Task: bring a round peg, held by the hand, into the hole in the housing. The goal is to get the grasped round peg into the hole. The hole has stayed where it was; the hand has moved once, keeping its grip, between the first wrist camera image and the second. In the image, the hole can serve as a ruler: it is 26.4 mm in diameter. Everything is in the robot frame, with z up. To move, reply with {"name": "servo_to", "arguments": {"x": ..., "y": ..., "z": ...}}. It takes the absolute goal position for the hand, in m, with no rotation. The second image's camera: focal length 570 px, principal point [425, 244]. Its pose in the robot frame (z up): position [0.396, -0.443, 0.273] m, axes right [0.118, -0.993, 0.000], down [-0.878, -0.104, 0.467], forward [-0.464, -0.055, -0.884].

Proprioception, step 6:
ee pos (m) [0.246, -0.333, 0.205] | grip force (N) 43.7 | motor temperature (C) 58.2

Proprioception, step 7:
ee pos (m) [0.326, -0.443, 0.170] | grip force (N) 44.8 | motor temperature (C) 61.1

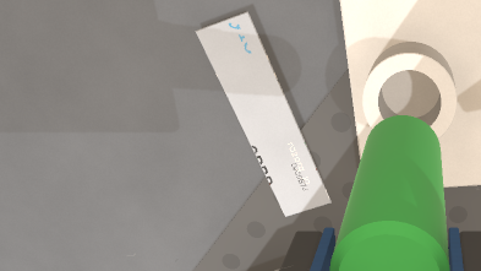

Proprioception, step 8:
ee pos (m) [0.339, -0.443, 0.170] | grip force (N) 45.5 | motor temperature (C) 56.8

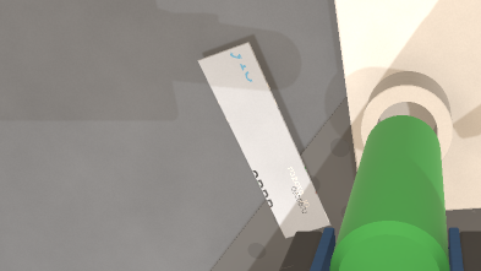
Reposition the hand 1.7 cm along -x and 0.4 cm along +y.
{"name": "servo_to", "arguments": {"x": 0.322, "y": -0.439, "z": 0.170}}

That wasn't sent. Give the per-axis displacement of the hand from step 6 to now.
[0.093, -0.110, -0.035]

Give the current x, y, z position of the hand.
[0.339, -0.443, 0.170]
